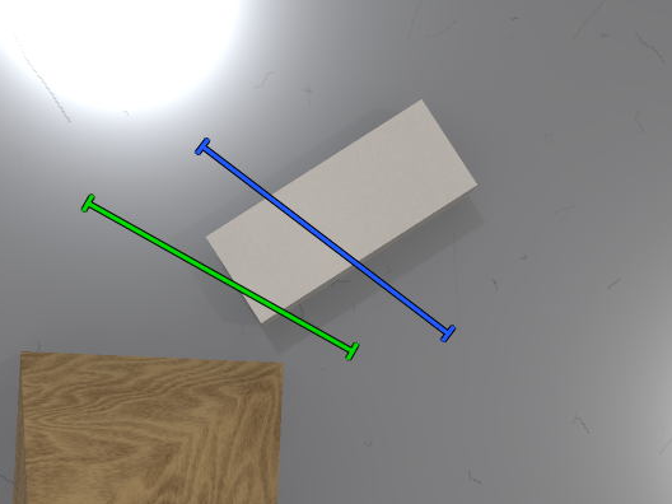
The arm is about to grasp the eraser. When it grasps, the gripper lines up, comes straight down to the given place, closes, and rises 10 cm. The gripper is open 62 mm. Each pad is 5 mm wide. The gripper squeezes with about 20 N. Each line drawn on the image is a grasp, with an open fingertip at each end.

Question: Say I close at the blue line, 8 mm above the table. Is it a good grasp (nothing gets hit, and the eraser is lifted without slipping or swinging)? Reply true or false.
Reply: true
